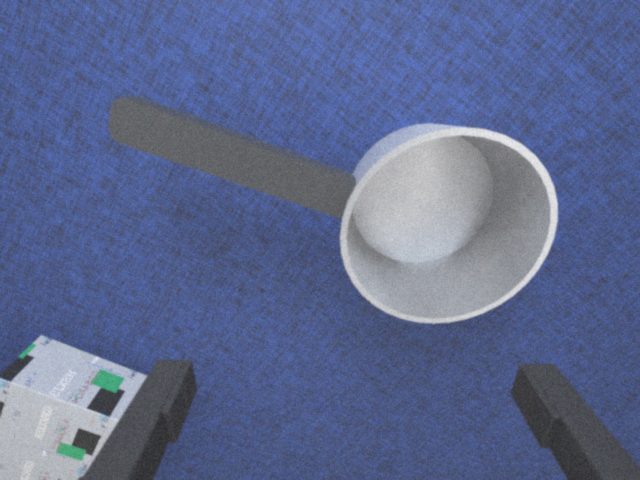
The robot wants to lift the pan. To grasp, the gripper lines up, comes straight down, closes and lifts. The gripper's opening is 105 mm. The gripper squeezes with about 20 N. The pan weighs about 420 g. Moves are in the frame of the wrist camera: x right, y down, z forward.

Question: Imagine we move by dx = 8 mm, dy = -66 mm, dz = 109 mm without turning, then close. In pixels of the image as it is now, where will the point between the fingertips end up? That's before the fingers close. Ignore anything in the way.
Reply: [351, 206]

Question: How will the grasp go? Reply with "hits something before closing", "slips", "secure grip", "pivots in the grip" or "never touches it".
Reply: secure grip

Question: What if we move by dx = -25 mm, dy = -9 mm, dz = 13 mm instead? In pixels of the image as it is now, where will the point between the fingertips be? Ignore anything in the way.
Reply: [282, 339]

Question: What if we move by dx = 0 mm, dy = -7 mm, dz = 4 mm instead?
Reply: [352, 353]
